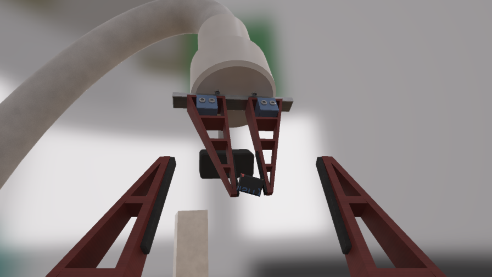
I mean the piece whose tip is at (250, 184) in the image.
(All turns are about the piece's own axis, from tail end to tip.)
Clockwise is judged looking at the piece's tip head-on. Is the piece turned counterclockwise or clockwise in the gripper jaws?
clockwise
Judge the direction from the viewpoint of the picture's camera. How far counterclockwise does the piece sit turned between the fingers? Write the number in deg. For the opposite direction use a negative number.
-17.6
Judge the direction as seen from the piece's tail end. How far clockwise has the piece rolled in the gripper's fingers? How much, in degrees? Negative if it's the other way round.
-17.6
